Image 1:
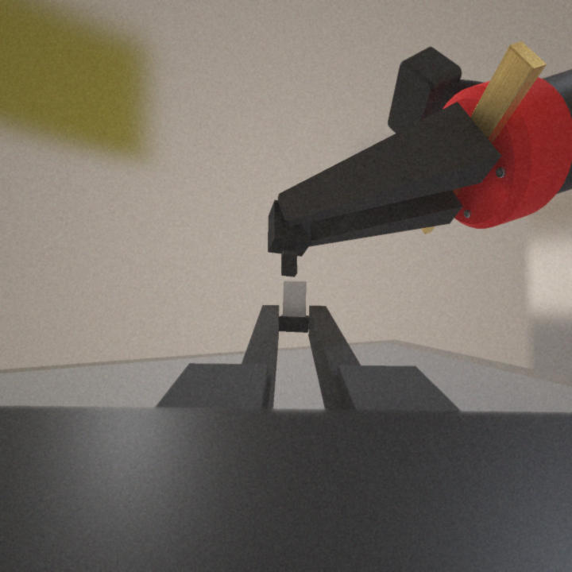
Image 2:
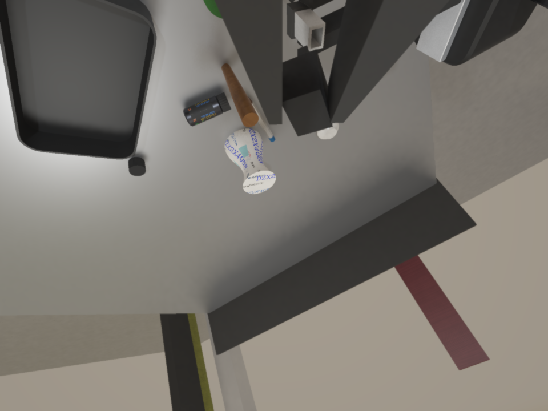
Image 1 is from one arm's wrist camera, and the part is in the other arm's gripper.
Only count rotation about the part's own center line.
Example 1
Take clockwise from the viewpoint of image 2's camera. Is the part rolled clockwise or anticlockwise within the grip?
anticlockwise
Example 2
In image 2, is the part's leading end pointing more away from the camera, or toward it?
away
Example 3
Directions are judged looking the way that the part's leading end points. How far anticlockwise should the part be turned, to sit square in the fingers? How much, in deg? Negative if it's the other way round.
-22
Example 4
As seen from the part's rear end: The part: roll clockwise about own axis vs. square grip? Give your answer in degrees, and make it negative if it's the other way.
-22
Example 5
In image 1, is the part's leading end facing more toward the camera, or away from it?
toward
